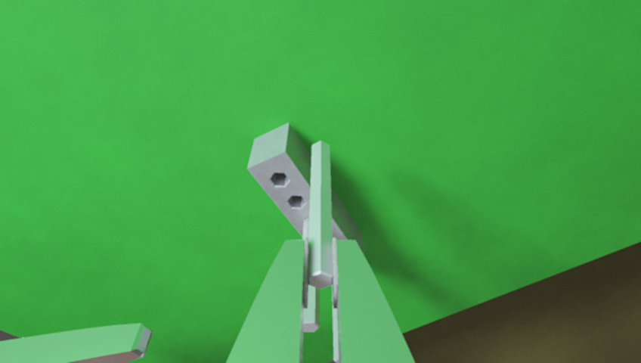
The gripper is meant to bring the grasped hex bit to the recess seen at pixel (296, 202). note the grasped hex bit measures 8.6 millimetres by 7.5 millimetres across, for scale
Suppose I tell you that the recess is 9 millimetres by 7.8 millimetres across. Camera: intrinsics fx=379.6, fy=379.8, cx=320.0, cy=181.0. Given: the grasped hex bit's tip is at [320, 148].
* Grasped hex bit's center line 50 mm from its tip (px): [320, 234]
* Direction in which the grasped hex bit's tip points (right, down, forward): [0.00, -0.63, 0.78]
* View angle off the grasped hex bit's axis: 34°
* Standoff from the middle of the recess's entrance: 2.6 mm
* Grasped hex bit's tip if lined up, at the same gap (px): [296, 206]
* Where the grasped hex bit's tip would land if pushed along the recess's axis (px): [320, 145]
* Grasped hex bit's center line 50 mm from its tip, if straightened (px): [320, 234]

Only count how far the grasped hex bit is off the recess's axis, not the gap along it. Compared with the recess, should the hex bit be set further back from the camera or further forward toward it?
Further back

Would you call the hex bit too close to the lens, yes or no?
Yes
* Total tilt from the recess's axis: 0°
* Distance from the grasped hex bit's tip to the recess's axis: 35.6 mm
